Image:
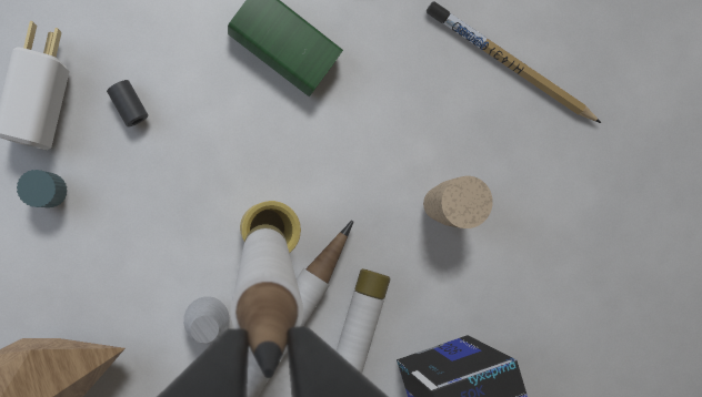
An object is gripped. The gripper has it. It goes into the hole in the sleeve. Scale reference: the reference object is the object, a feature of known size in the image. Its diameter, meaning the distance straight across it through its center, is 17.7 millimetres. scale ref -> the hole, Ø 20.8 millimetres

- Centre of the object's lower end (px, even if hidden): [265, 245]
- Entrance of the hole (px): [271, 230]
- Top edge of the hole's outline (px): [271, 208]
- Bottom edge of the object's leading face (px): [265, 263]
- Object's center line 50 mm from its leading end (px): [266, 269]
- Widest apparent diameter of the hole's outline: 43 px
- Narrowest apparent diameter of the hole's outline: 43 px
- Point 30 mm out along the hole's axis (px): [277, 232]
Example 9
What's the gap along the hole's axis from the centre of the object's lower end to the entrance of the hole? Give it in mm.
Hard to tell when looking along the axis: roughly 11 to 38 mm. A look from the side would settle it.
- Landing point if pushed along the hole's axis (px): [261, 241]
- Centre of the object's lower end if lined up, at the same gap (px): [277, 232]
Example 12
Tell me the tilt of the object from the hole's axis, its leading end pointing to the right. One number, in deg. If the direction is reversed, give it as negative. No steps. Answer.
3
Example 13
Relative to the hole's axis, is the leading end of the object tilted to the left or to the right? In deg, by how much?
Right, 3°
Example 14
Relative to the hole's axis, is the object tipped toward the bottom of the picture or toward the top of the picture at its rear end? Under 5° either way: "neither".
Down
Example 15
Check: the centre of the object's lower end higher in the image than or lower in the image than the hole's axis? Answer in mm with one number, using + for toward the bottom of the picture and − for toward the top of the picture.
5.3
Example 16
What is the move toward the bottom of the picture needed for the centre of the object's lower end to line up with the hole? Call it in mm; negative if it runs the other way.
-5.3
